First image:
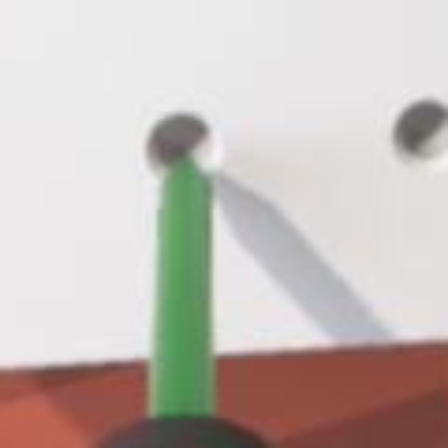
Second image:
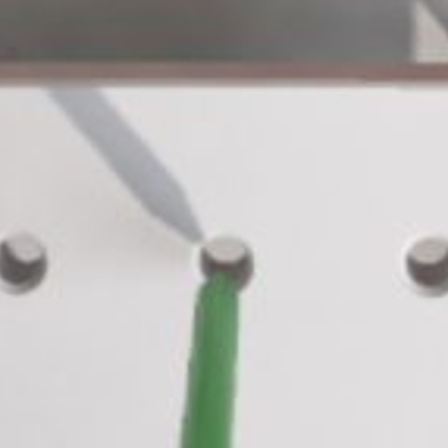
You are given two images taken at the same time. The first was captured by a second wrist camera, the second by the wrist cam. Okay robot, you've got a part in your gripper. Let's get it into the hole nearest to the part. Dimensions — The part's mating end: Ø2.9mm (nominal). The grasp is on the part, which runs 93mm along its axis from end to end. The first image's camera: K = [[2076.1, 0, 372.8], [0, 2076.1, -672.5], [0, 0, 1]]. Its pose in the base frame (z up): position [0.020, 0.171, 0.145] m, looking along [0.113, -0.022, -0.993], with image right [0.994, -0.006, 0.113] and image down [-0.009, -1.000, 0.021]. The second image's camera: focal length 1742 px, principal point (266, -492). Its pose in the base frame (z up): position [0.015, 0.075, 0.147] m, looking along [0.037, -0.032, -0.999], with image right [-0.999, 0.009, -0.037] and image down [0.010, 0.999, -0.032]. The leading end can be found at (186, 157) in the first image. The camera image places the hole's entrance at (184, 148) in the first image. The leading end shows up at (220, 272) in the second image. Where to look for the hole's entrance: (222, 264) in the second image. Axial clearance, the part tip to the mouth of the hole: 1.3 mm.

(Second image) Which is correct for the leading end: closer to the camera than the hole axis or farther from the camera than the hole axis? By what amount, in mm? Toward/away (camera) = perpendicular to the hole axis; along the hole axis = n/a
0.0 mm
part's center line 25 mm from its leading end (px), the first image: (181, 397)
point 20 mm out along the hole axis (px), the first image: (194, 324)
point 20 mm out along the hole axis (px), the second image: (200, 407)
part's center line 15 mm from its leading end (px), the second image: (211, 376)
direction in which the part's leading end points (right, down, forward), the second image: [0.01, 0.03, 1.00]
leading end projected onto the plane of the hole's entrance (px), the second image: (221, 264)
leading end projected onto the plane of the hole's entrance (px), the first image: (185, 147)
